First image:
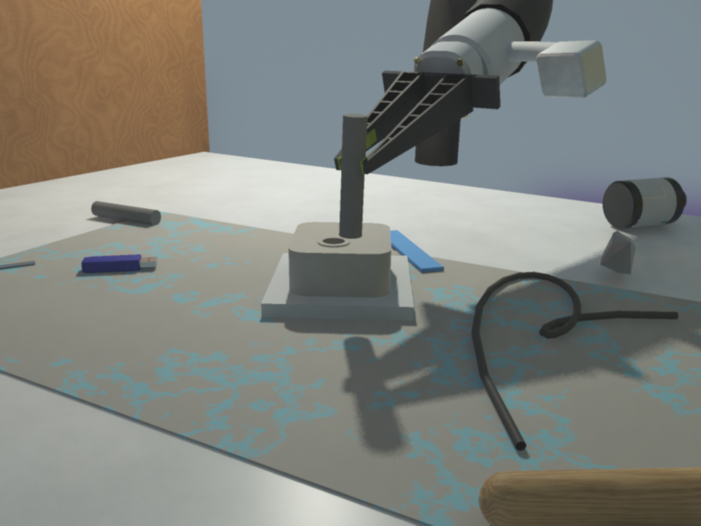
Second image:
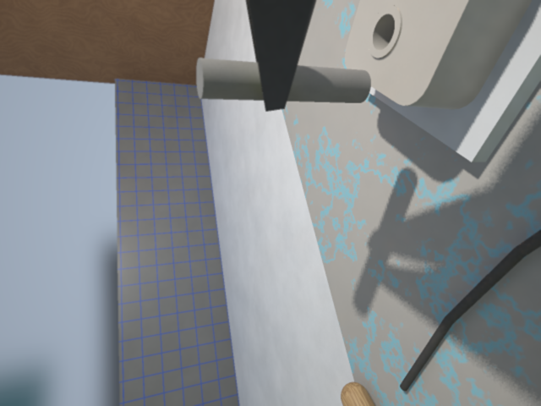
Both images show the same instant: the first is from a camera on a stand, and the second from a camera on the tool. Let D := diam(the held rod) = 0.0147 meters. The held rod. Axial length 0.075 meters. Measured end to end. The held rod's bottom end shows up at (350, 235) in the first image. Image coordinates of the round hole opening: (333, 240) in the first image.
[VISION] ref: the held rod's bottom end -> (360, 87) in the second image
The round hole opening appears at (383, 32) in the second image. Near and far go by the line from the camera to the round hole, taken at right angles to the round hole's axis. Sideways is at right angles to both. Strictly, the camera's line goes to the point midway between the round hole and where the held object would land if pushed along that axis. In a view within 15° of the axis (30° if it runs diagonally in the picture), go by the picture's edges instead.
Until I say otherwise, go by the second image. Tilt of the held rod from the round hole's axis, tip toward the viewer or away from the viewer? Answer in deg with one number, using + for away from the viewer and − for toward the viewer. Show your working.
If it were straight, the held rod would be seen about 55° from end-on
It's seen about 53° from end-on
Its tail end leans 55 - 53 = 2° toward the viewer, so its tip points away from the viewer
So: 2
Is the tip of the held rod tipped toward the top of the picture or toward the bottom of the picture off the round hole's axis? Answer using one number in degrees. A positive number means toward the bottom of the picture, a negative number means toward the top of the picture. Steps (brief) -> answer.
Tip at (360, 87)
50 mm back along its center line: (260, 81)
If it were straight, that would be at (260, 76)
The difference has a component of 4.7 px toward the bottom of the picture
At about 2.59 px/mm, that's 4.7 / 2.59 = 1.8 mm
Its tail end leans asin(1.8 / 50) = 2° that way, so its tip points toward the top of the picture
So: -2
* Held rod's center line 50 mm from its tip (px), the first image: (353, 156)
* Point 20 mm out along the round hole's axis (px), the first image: (333, 211)
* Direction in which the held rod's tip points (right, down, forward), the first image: [-0.04, 0.94, 0.35]
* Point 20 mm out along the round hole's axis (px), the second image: (346, 25)
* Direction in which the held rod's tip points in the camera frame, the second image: [0.93, -0.09, 0.36]
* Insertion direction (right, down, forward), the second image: [0.93, -0.05, 0.36]
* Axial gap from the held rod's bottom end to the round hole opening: 10.6 mm
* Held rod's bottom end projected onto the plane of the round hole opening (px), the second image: (379, 88)
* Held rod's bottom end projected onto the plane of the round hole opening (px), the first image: (350, 251)
